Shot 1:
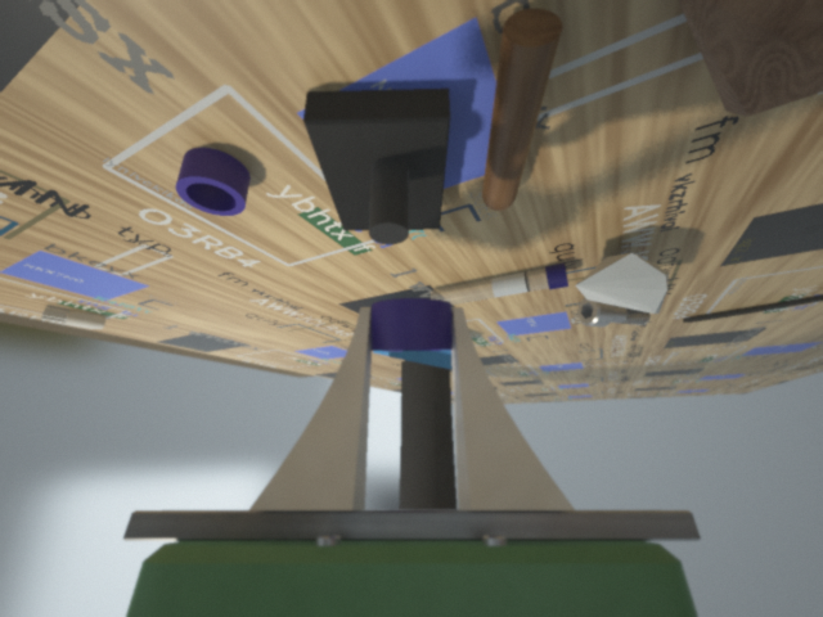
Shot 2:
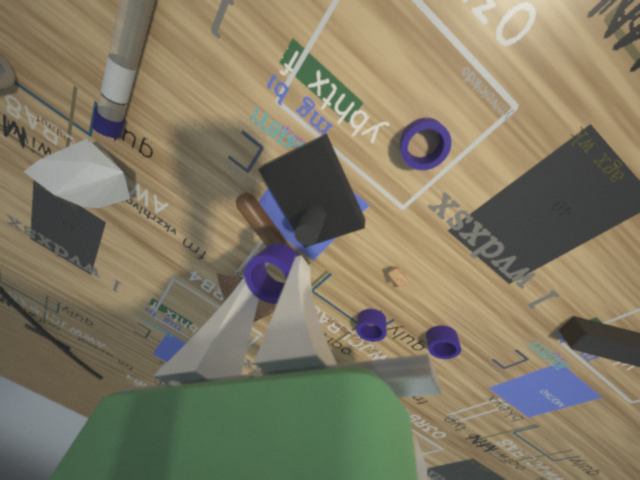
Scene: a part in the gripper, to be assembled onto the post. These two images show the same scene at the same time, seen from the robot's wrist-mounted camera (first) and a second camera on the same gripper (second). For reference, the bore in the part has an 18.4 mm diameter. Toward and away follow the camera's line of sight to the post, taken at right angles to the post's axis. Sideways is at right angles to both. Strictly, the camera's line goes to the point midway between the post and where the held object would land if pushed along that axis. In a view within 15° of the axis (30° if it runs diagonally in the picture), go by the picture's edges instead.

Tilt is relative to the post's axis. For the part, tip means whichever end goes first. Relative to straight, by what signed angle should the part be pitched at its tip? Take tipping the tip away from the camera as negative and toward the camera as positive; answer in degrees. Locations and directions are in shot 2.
+8°
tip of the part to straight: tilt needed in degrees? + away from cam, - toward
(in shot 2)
-8°
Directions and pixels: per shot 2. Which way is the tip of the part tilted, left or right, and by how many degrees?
Right, 9 degrees
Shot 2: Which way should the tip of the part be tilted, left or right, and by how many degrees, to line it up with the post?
Left, 9 degrees
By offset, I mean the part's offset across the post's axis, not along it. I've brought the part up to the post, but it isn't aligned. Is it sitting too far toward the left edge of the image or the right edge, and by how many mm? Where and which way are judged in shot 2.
The left edge, 4.8 mm
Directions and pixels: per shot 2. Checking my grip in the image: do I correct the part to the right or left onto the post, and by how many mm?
Right, 4.8 mm
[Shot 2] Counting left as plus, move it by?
-4.8 mm
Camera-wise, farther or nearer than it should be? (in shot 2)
Farther
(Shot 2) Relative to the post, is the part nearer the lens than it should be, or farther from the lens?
Farther
